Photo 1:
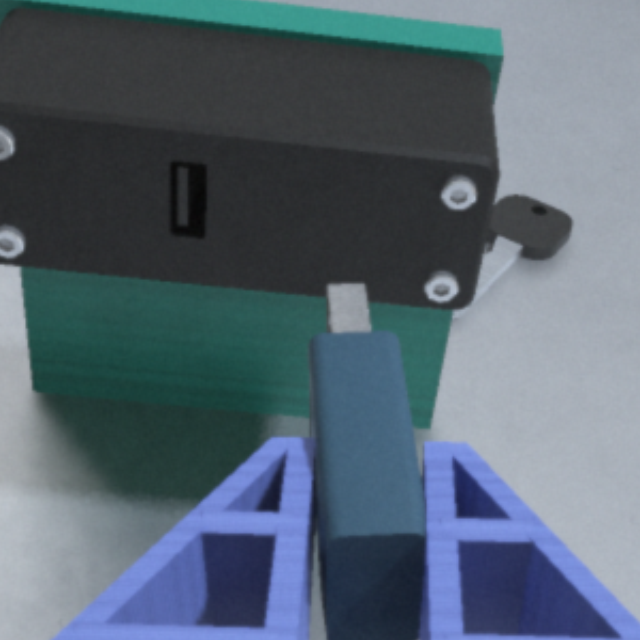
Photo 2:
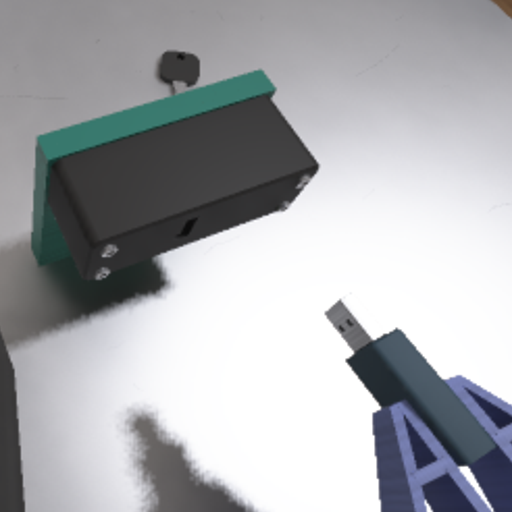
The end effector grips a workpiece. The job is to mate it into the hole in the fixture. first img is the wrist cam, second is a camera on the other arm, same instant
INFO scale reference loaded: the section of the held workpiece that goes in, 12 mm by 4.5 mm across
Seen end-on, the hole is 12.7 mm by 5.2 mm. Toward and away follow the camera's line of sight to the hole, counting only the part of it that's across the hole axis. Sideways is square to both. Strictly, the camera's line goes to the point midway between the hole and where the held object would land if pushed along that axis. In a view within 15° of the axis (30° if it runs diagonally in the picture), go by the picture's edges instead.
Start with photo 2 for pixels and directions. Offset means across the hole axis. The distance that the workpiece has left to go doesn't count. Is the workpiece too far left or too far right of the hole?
right
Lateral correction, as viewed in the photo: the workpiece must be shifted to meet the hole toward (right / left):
Left
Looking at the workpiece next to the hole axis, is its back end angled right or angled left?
Right
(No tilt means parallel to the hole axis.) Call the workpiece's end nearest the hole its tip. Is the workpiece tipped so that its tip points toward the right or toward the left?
Its tip points toward the left.
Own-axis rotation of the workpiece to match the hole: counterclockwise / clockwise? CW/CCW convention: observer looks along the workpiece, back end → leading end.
Clockwise
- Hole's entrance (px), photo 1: x=188, y=200
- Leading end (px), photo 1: x=345, y=324
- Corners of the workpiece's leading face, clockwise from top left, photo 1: x=326, y=283, x=365, y=282, x=363, y=362, x=326, y=364
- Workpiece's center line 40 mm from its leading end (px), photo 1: x=374, y=582
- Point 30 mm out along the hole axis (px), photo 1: x=158, y=333
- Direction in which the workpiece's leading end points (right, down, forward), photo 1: [-0.09, -0.69, 0.72]
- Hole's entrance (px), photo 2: x=185, y=229
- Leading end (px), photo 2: x=337, y=302
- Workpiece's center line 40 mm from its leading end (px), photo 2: x=458, y=452
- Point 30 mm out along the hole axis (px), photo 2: x=239, y=323
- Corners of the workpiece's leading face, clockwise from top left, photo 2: x=322, y=313, x=338, y=299, x=352, y=291, x=335, y=305
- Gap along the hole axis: 35.9 mm
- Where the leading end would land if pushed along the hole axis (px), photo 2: x=262, y=190
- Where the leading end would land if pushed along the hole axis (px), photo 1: x=354, y=162
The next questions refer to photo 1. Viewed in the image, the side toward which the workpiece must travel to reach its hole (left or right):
Left
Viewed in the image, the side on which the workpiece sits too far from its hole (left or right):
Right
